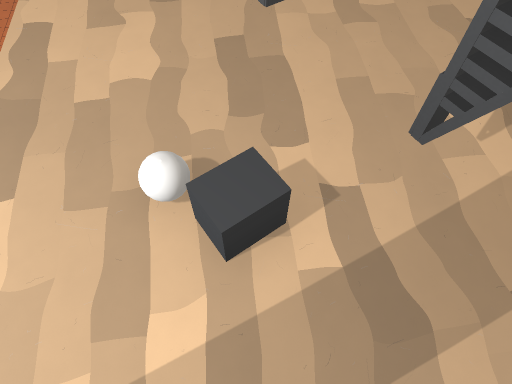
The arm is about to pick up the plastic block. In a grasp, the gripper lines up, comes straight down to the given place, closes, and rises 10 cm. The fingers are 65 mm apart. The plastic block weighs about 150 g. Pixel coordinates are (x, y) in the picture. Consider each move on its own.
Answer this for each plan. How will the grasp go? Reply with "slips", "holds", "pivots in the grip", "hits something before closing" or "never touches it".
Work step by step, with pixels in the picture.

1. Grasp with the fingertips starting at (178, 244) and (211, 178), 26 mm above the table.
Way in: clear.
The fingers overlap it by 29 mm from their tips.
They meet a corner or a slope.
That's too steep for friction to hold.
Answer: slips

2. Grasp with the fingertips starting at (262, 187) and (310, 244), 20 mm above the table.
Way in: a finger hits the plastic block at (265, 160).
Answer: hits something before closing
